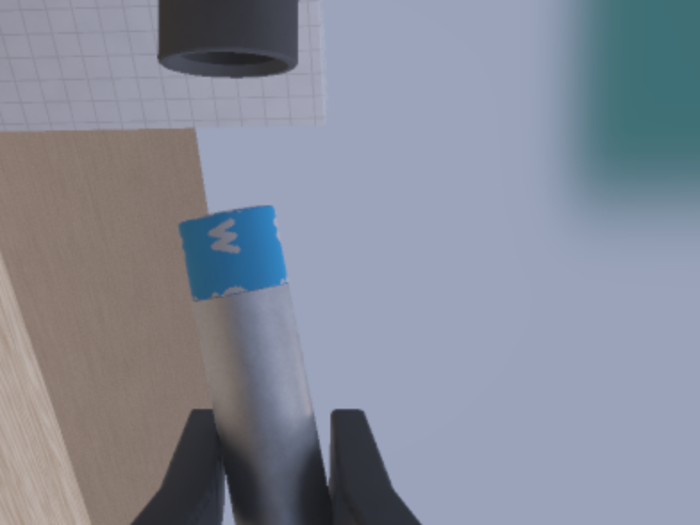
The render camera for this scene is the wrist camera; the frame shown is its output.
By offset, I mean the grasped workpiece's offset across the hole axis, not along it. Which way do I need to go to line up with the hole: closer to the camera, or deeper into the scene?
Deeper into the scene.

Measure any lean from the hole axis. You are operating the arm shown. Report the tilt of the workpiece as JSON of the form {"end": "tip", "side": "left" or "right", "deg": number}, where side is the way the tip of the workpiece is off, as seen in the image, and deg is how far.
{"end": "tip", "side": "left", "deg": 11}

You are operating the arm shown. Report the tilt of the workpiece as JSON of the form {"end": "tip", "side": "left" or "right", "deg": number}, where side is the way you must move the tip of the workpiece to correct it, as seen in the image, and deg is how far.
{"end": "tip", "side": "right", "deg": 11}
